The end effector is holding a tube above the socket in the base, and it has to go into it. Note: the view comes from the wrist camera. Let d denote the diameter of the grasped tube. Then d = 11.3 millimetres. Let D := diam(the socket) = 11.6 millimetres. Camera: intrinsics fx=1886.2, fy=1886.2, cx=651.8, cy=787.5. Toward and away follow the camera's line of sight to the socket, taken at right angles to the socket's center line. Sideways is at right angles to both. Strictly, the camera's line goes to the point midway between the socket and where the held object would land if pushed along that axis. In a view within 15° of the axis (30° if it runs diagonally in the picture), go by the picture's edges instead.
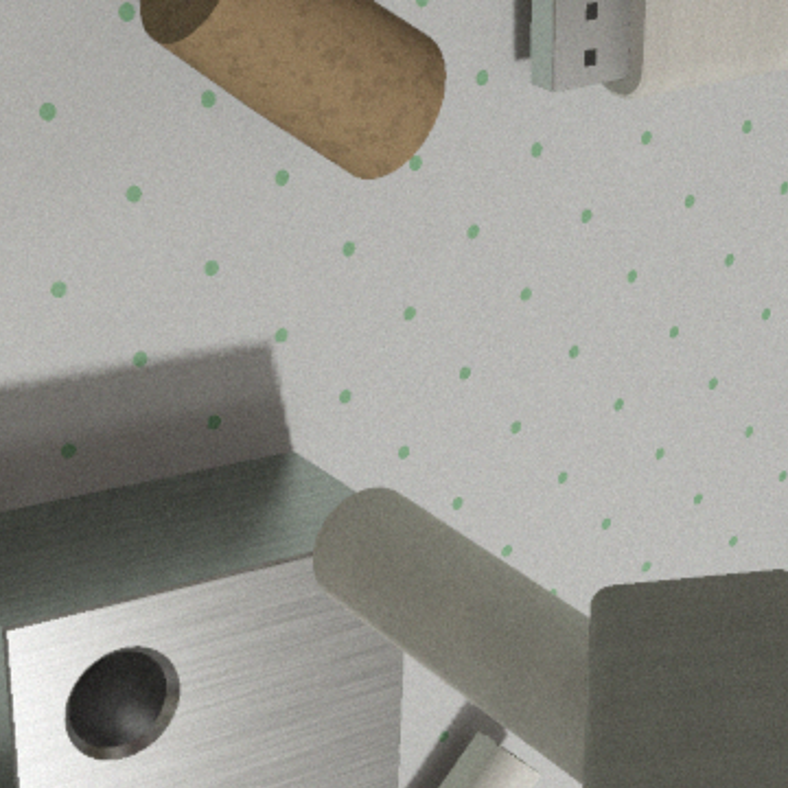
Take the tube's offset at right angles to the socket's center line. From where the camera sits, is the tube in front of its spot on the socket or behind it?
in front

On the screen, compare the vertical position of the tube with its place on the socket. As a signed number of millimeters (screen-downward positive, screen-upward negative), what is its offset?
-26.7 mm
